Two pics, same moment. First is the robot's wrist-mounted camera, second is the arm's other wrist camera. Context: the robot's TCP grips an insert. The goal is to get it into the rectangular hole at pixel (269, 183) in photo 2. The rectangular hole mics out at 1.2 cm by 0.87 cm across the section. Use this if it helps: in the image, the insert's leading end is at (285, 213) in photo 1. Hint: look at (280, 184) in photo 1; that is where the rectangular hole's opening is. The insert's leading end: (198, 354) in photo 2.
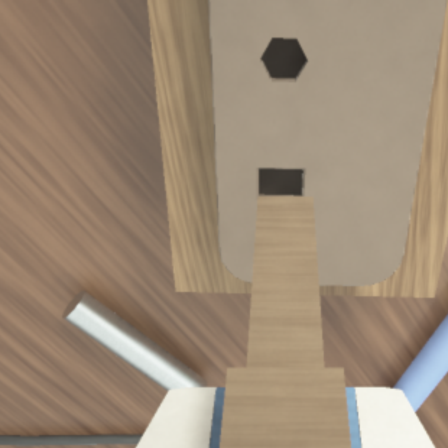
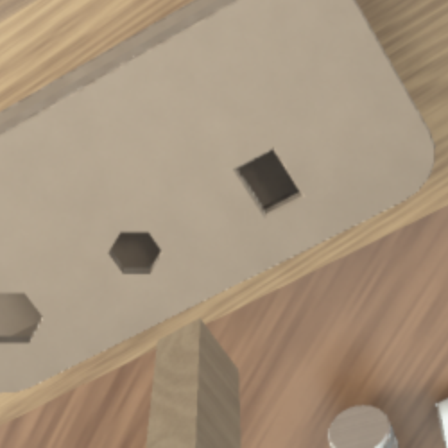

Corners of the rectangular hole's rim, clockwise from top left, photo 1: (258, 169), (303, 170), (302, 199), (258, 198)
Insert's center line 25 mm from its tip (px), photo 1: (285, 282)
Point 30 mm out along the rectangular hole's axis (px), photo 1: (280, 243)
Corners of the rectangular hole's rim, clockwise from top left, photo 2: (236, 170), (273, 150), (302, 196), (265, 215)
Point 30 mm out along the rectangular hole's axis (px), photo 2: (279, 269)
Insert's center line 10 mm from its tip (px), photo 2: (196, 400)
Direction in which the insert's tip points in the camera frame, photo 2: [0.03, -0.29, 0.96]
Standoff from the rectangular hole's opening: 42.7 mm
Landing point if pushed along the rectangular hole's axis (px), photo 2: (203, 213)
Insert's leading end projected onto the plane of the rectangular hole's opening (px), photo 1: (285, 130)
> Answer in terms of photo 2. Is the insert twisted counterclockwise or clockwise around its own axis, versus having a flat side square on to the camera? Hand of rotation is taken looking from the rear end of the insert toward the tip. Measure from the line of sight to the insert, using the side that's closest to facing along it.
Counterclockwise
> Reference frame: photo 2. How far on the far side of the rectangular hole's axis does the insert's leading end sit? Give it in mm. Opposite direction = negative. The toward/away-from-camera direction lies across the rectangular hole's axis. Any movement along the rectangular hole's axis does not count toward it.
6.5
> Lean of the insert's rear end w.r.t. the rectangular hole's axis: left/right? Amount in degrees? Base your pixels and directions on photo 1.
0.0 degrees
